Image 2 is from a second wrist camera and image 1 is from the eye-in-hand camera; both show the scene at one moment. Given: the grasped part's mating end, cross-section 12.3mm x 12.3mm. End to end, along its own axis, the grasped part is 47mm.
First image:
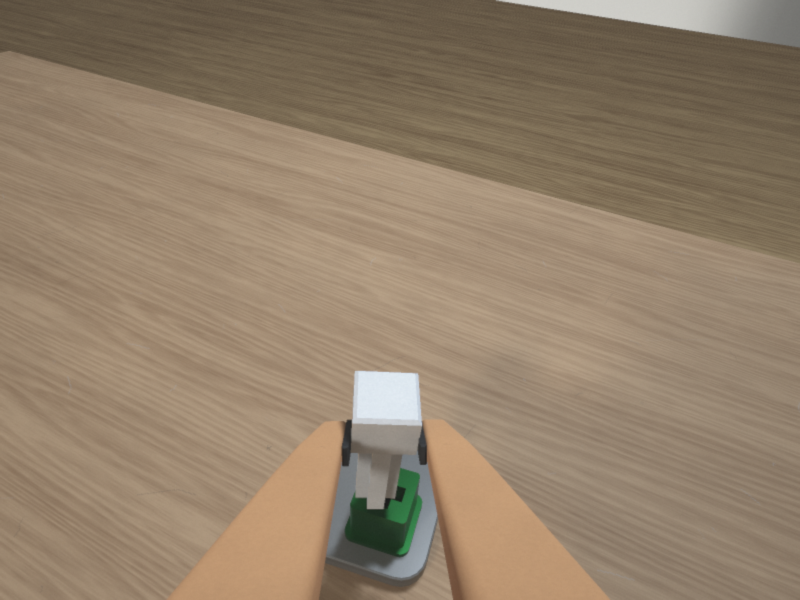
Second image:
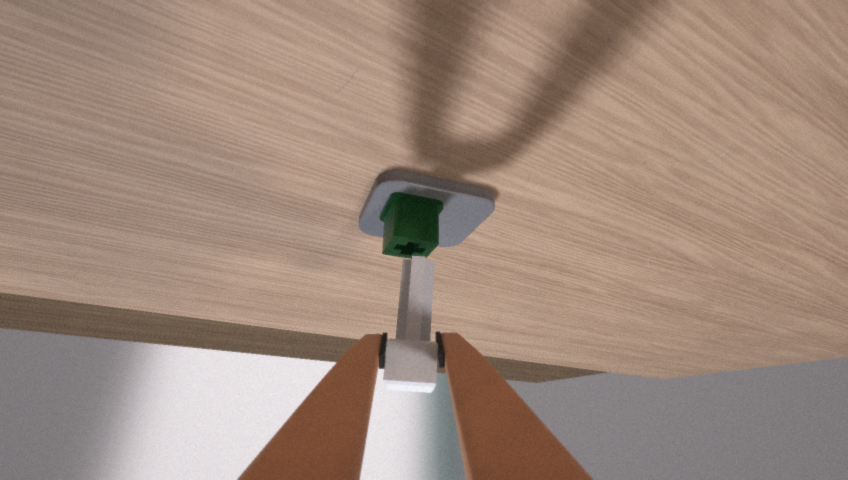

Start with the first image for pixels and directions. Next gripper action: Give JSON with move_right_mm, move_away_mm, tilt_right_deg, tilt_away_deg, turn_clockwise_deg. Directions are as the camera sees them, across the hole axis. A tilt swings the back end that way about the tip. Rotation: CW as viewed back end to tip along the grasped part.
{"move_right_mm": 3.4, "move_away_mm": 5.1, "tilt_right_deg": -3, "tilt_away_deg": 1, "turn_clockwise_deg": 18}
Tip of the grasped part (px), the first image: (375, 490)
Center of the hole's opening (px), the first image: (385, 489)
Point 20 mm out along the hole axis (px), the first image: (387, 454)
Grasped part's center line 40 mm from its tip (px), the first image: (385, 410)
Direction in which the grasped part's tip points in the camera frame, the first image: [-0.10, 0.76, 0.65]
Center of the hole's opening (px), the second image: (409, 248)
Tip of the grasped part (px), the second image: (418, 262)
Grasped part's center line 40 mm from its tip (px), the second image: (410, 368)
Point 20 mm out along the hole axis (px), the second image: (408, 295)
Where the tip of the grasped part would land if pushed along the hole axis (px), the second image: (418, 243)
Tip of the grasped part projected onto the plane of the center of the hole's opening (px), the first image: (374, 503)
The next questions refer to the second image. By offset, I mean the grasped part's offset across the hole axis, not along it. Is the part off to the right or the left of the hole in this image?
The right
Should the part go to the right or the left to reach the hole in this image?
The left
